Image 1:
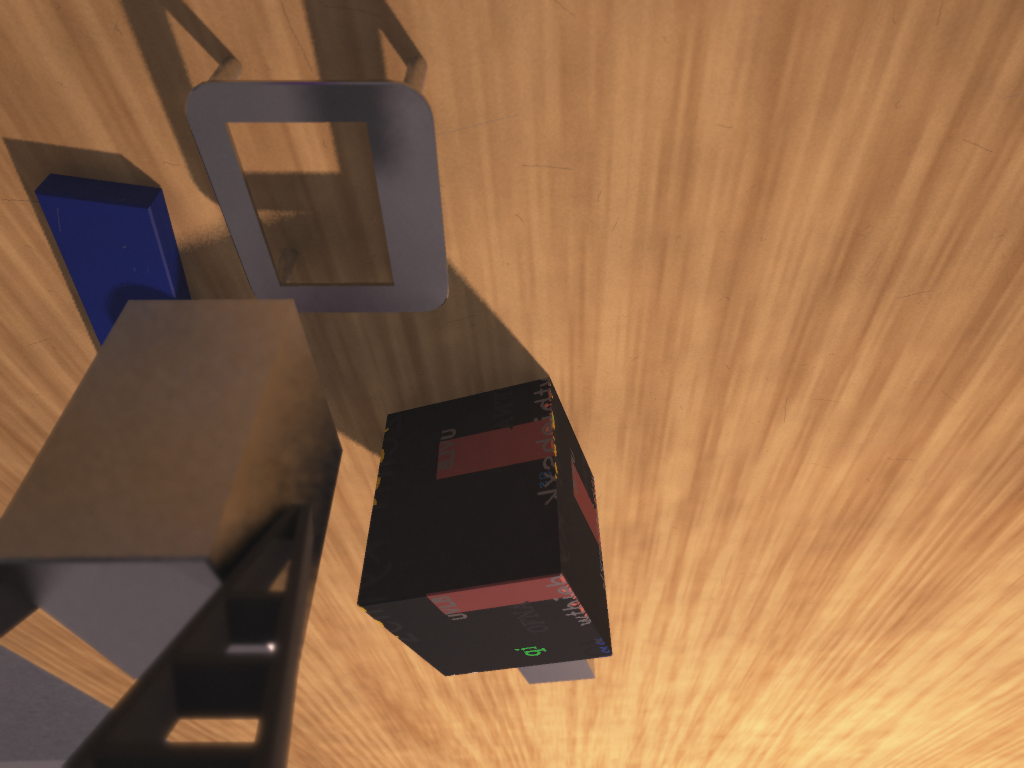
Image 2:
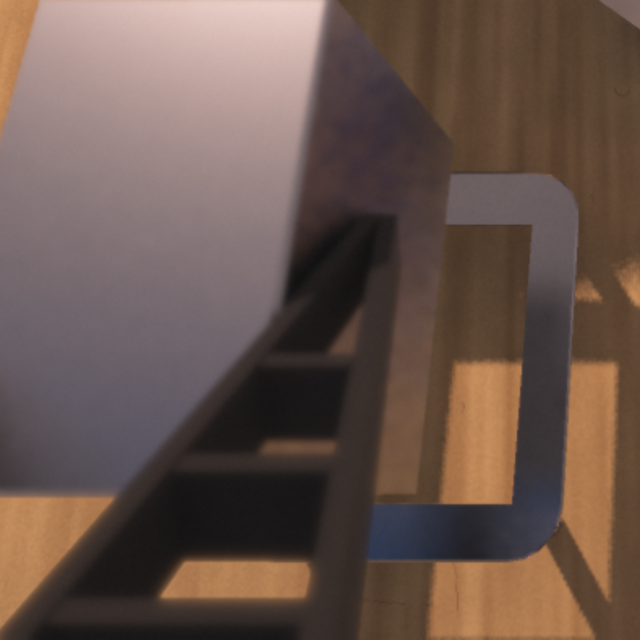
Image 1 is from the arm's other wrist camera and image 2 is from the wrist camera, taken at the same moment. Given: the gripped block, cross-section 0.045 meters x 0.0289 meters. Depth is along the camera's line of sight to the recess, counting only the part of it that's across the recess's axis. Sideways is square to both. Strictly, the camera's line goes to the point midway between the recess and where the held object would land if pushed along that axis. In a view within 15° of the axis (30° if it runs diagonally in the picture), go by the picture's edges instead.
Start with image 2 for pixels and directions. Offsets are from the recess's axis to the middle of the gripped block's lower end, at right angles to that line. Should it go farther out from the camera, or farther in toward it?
Farther out from the camera, 1.7 mm.
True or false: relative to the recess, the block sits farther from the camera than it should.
False
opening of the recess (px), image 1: (318, 212)
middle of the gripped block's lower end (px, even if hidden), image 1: (250, 382)
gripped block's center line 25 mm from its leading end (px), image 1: (213, 488)
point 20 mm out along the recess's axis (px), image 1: (302, 259)
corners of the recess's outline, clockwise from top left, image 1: (224, 122), (366, 122), (394, 286), (279, 286)
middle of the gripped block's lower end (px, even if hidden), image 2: (328, 307)
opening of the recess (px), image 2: (432, 357)
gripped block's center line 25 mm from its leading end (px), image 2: (249, 272)
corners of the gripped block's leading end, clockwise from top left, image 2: (253, 149), (450, 148), (413, 488), (189, 488)
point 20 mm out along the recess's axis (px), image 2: (401, 344)
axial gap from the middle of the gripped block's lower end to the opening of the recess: 61.0 mm
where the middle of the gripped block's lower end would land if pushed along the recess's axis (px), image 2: (442, 357)
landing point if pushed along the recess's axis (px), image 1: (311, 212)
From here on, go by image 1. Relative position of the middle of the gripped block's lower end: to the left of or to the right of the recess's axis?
left
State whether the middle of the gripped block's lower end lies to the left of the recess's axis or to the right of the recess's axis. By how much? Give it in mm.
1.7 mm left
